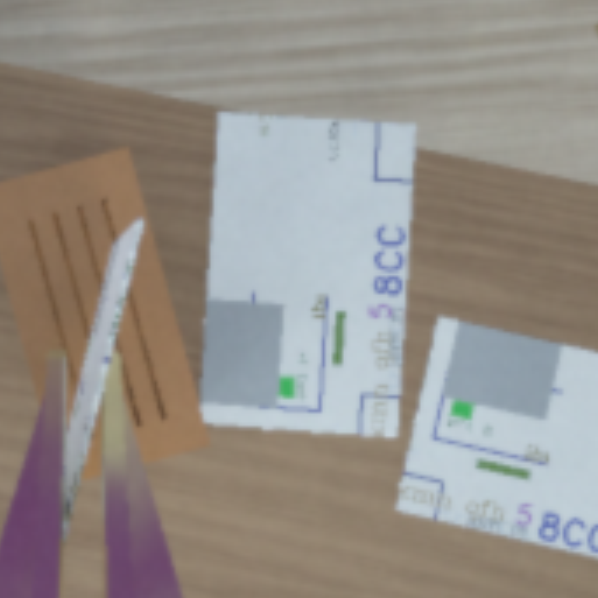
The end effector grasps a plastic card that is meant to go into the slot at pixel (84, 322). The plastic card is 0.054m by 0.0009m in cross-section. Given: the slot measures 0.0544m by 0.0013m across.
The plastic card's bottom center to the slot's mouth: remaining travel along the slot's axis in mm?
Can't tell exactly when looking along the axis: about 0 to 9 mm. A look from the side would settle it.

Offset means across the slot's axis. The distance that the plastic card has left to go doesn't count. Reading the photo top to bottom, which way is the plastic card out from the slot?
Toward the bottom

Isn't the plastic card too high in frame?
No

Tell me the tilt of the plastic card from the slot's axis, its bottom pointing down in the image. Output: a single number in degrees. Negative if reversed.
-2

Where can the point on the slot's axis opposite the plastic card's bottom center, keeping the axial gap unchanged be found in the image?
x=84, y=322

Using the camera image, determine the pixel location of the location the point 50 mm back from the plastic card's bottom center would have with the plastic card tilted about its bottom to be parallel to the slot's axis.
x=89, y=364

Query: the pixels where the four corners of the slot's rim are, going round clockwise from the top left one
x=52, y=217, x=58, y=215, x=116, y=428, x=111, y=429

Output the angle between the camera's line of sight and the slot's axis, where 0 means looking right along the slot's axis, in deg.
0°

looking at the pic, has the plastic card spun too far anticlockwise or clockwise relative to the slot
clockwise

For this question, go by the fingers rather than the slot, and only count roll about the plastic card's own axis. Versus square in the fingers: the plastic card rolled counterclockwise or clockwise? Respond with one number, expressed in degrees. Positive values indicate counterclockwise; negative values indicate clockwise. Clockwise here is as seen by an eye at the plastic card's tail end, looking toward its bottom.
-14

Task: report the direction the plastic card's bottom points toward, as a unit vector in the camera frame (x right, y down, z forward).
[0.01, -0.01, 1.00]

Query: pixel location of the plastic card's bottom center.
x=88, y=355

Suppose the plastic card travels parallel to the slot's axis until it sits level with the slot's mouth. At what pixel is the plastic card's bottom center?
x=87, y=355

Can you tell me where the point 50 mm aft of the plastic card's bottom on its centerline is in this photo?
x=92, y=374

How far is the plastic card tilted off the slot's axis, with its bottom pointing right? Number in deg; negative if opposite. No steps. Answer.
-1
